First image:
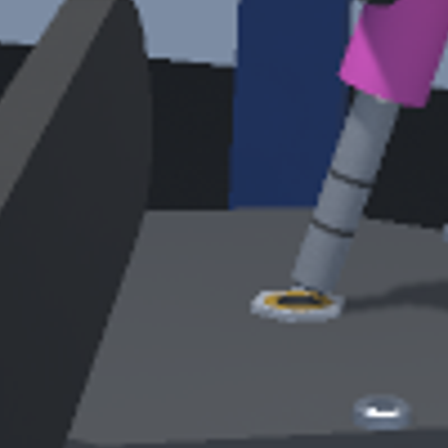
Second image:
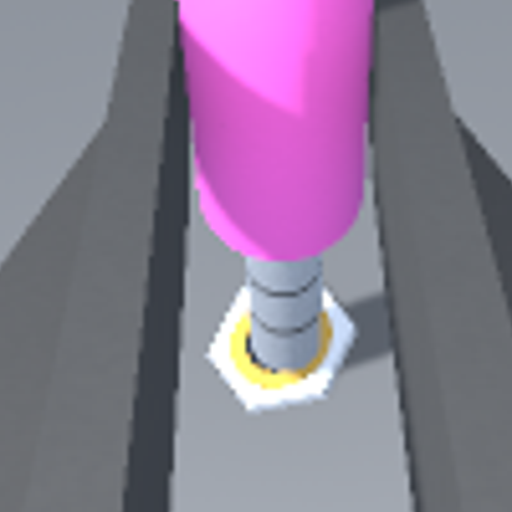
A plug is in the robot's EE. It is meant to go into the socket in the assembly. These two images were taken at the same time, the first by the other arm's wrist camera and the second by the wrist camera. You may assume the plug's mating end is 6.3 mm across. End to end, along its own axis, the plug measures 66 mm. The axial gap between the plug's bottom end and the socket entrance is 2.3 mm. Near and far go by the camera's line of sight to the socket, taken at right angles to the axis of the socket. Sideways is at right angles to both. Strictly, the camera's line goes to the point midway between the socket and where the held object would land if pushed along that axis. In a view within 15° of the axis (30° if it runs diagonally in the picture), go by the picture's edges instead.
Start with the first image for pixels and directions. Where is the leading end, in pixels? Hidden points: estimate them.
(311, 288)

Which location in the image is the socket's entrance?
(298, 301)

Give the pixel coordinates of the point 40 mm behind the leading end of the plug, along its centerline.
(405, 23)

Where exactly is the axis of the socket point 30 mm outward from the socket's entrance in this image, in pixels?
(309, 91)

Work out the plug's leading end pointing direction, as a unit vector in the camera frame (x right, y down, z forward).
[-0.34, 0.94, 0.05]

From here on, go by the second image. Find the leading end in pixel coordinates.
(286, 342)

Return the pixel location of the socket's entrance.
(280, 339)

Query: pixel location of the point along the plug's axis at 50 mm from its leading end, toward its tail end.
(277, 47)

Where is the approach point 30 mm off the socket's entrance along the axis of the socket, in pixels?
(176, 158)

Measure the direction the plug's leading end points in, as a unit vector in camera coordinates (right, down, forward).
[0.03, 0.60, 0.80]

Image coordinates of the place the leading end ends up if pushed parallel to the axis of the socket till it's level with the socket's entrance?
(293, 354)

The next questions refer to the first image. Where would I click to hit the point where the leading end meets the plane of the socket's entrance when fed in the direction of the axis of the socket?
(310, 304)

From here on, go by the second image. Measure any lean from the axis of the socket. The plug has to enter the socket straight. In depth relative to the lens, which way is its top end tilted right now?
Toward the lens

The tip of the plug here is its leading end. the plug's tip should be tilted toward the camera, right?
yes

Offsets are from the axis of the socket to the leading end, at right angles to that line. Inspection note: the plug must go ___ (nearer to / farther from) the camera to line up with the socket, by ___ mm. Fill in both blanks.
Farther from, 2.1 mm

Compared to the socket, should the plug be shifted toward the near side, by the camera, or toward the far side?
Toward the far side, 2.1 mm.

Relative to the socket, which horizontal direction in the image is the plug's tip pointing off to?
Left

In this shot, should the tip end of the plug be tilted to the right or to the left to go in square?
It should be tilted to the right.

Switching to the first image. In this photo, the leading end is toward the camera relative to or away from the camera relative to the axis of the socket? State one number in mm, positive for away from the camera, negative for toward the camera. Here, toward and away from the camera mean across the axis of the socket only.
-1.3

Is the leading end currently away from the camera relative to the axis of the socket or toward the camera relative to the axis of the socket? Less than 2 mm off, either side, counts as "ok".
ok
